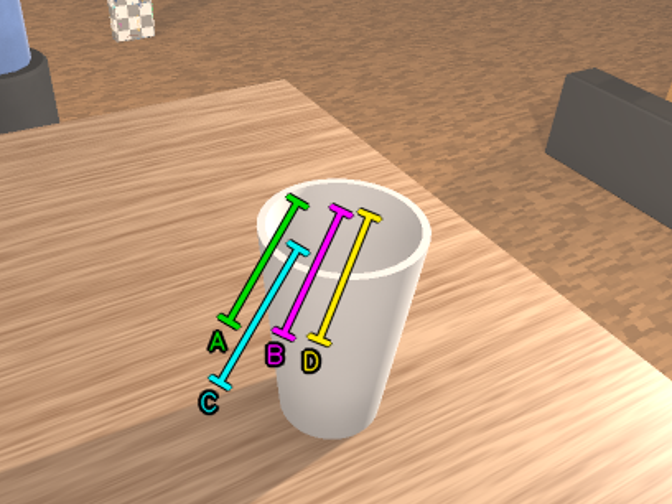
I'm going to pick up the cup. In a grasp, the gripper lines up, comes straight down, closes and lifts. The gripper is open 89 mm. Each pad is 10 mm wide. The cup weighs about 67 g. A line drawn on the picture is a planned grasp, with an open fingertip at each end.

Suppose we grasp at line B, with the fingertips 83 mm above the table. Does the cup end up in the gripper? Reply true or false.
true
